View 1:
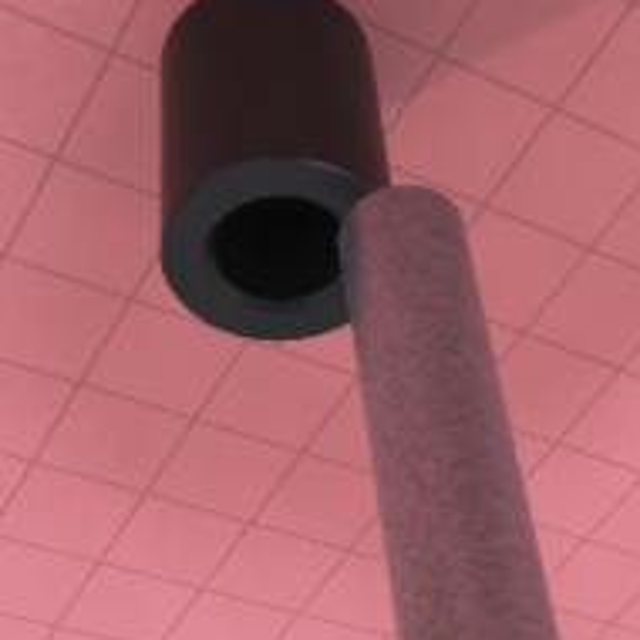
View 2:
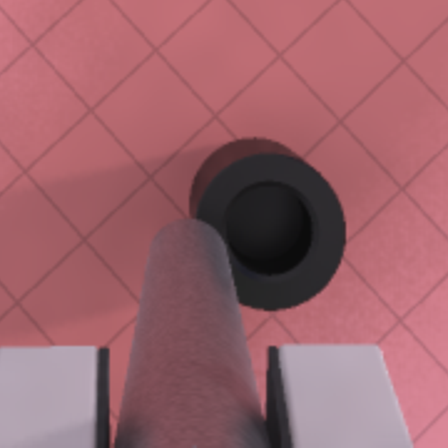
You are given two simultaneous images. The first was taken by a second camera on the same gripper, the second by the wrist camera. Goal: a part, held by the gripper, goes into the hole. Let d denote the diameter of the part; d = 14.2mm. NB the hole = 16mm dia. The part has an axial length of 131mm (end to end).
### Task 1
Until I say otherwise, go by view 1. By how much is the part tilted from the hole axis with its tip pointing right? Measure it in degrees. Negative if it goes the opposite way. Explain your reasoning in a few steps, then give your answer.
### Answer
Tip at [402, 235]
50 mm back along its center line: [467, 583]
If it were straight, that would be at [456, 582]
The difference has a component of 11.4 px right
At about 10.92 px/mm, that's 11.4 / 10.92 = 1.0 mm
Its rear end leans asin(1.0 / 50) = 1° that way, so its tip points left
So: -1

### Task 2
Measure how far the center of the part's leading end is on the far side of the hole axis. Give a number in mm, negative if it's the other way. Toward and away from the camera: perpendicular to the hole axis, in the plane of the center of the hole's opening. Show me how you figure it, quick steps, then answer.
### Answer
Tip at [402, 235], hole at [281, 256]
Gap along the axis ≈ 7.5 mm
Pushed straight in, it lands at [395, 194]
Its miss has a component of 49.7 px to the near side
Scale that way ≈ 6.7 px/mm
Offset = 49.7 / 6.7 = 7.4 mm
So: -7.4
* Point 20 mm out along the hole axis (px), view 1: [290, 373]
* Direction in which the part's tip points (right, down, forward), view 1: [-0.18, -0.71, 0.69]
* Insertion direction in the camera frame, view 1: [-0.16, -0.70, 0.69]
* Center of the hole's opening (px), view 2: [270, 231]
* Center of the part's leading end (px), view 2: [187, 259]
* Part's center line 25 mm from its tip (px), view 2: [188, 285]
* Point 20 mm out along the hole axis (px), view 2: [280, 249]
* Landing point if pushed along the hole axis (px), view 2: [186, 252]
